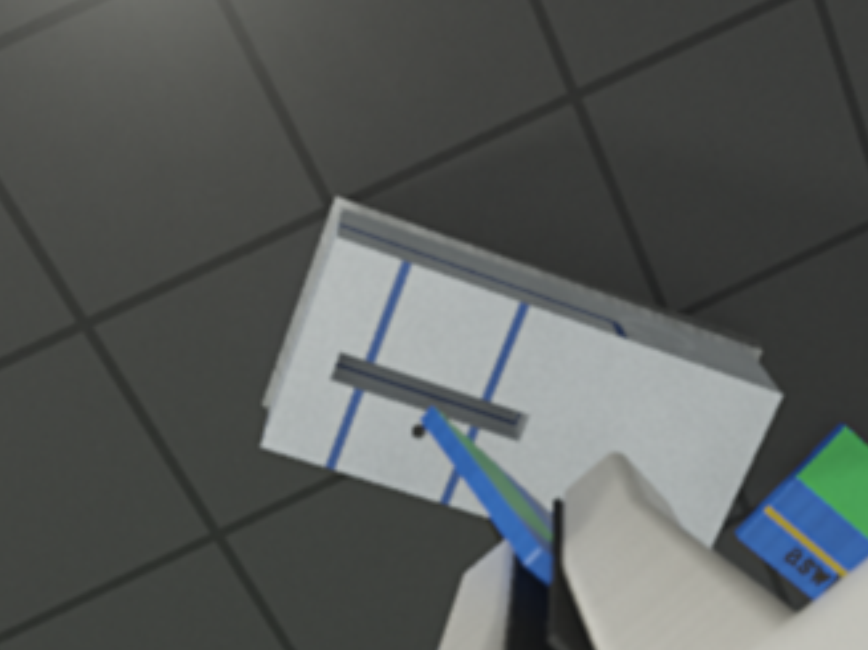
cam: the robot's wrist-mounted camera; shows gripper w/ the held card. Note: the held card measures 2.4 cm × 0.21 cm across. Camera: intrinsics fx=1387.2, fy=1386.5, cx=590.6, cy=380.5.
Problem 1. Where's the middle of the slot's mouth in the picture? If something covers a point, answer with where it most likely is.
(431, 397)

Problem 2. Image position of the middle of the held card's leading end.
(493, 472)

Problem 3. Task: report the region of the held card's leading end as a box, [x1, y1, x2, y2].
[418, 404, 562, 534]

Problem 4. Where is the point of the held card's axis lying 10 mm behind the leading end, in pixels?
(525, 513)

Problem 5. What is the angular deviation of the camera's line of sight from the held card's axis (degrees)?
34°

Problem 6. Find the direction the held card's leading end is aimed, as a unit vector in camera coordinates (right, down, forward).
[-0.40, -0.39, 0.83]

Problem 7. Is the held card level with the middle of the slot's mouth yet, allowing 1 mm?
No

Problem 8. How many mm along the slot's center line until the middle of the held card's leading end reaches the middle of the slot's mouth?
23.5 mm

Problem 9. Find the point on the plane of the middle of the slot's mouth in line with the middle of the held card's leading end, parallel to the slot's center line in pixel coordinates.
(481, 399)

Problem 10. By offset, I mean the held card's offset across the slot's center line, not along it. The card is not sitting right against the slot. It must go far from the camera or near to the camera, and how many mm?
Near to the camera, by 1.0 mm.

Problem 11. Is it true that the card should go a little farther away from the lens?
No

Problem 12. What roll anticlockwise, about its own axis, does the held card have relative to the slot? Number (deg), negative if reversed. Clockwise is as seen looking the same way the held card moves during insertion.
-27

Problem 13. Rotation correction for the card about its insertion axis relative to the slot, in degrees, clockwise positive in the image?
-27

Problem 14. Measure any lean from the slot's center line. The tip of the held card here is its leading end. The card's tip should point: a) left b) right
b

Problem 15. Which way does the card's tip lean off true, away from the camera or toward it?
Toward

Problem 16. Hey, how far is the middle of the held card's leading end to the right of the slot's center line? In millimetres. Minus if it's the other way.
6.4

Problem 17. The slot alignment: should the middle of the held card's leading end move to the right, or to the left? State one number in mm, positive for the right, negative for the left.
-6.4
